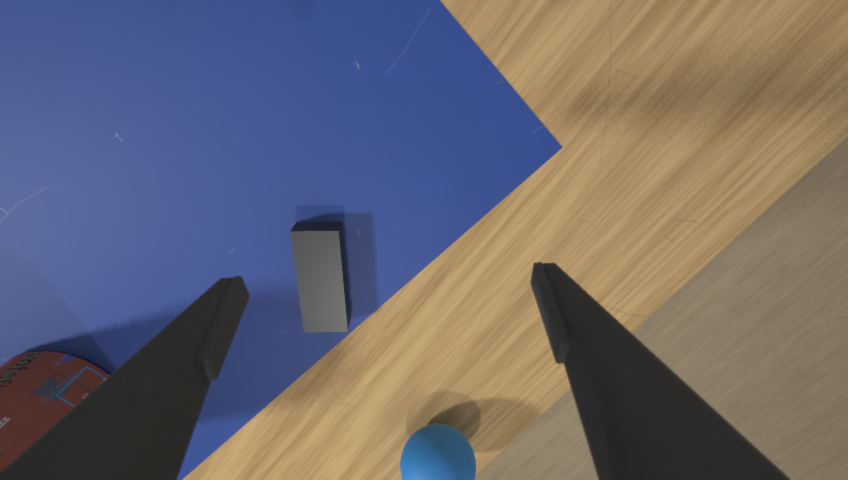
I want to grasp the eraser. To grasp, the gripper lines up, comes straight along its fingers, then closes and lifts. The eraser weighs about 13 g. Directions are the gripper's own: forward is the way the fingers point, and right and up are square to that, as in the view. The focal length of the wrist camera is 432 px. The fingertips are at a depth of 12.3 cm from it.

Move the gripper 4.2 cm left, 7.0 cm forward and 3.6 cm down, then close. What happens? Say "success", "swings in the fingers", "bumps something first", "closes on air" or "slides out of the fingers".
closes on air

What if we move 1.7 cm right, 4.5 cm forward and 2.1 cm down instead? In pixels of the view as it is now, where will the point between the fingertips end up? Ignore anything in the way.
[440, 236]

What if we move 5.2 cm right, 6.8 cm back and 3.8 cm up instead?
[830, 435]

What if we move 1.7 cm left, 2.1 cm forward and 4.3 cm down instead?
[357, 324]

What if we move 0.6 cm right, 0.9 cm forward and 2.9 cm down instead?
[413, 321]

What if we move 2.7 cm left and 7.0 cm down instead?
[335, 414]

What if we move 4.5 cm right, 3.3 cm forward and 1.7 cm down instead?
[518, 245]

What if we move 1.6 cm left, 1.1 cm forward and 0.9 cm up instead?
[331, 232]

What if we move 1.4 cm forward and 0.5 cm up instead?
[389, 235]
